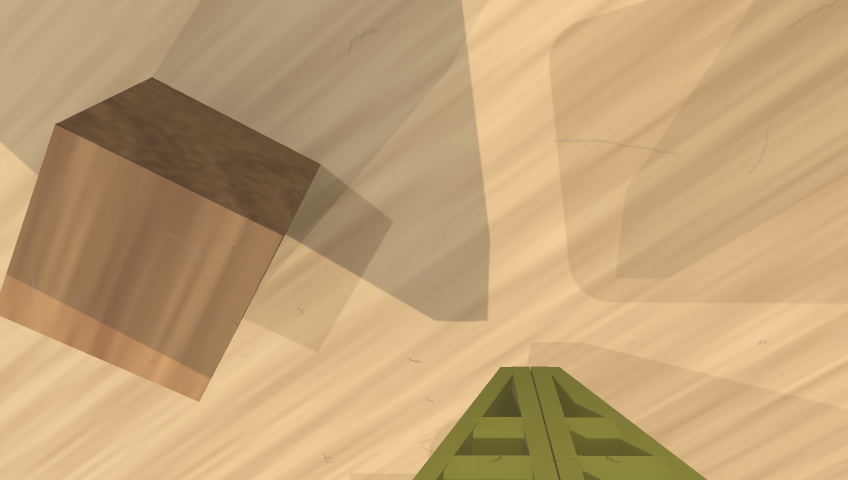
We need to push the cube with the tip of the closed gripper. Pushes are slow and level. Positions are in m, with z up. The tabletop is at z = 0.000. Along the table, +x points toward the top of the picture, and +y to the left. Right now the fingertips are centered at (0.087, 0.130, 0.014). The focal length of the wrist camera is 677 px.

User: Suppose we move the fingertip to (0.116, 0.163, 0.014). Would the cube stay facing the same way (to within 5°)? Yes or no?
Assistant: No
